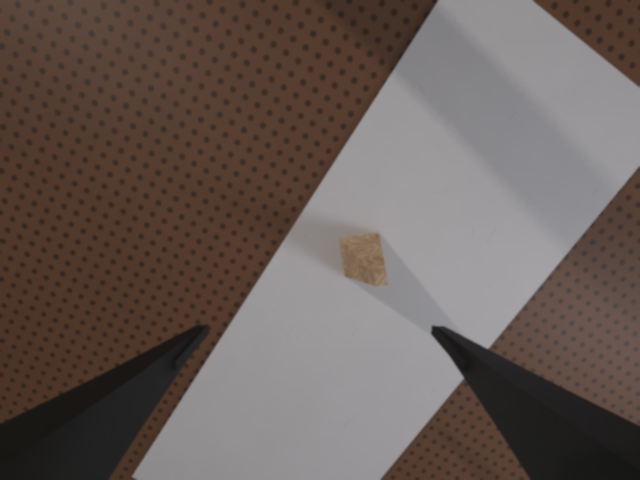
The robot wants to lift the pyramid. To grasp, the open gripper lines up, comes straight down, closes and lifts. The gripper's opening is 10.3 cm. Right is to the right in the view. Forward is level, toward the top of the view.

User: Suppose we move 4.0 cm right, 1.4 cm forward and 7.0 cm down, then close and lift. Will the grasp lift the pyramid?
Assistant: Yes.
